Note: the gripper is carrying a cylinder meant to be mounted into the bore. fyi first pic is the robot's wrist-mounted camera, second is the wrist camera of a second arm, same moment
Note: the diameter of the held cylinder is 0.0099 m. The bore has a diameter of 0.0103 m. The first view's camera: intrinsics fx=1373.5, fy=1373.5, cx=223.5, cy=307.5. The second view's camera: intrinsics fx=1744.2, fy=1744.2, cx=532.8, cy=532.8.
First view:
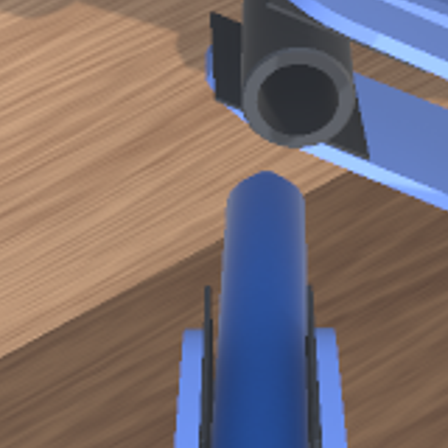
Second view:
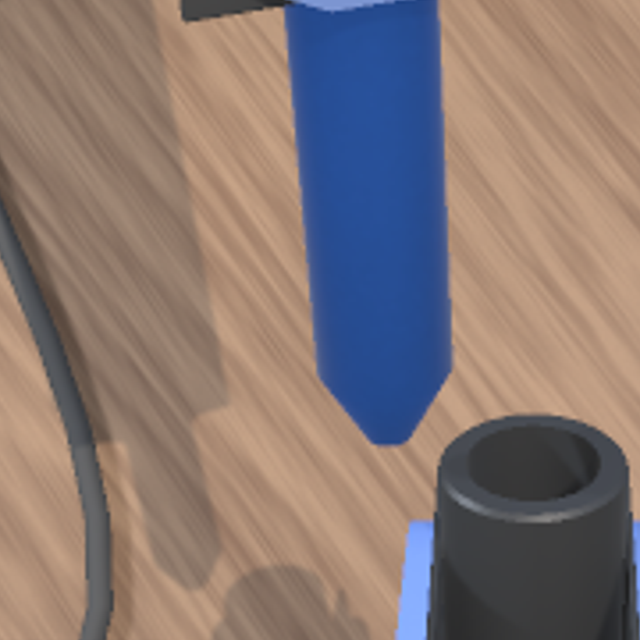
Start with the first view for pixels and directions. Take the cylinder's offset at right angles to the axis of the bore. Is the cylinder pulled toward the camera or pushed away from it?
pushed
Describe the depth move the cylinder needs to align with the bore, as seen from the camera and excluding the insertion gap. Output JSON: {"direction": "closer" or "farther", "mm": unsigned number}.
{"direction": "closer", "mm": 10}
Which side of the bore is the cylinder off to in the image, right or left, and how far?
Left, 4 mm
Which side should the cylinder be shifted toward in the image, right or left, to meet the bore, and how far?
Right, 4 mm
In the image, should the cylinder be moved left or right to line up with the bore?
Right
